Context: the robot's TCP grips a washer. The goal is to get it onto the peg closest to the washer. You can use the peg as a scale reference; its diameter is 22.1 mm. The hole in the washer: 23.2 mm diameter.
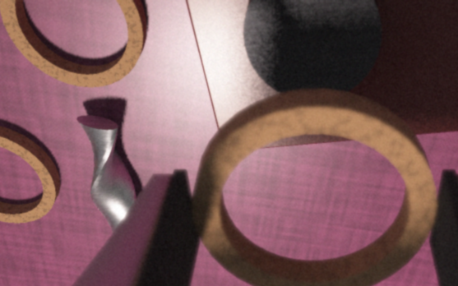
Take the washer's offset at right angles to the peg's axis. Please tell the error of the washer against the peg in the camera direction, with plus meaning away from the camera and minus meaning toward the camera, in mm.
+7 mm
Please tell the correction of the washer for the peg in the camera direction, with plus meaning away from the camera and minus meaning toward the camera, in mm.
-7 mm
